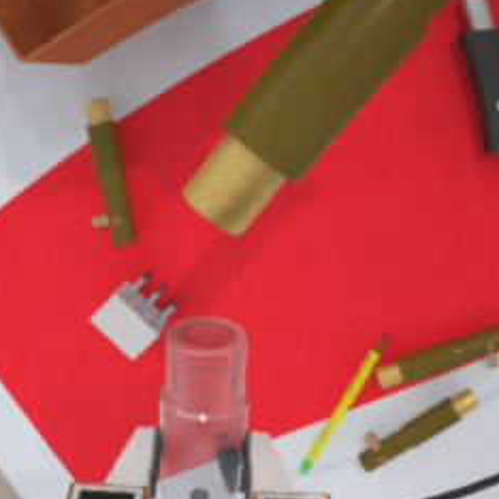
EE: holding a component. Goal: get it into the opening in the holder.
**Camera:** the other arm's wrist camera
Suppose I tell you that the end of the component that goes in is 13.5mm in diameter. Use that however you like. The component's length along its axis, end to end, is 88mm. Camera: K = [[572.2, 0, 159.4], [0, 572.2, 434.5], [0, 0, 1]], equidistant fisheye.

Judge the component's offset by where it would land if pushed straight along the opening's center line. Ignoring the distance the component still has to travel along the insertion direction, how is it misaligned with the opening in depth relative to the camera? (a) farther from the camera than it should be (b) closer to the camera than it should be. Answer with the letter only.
b
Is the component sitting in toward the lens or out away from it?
in
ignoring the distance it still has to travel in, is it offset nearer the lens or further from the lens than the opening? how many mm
nearer the lens, 9.4 mm
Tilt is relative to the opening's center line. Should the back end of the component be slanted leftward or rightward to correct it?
It should be slanted leftward.
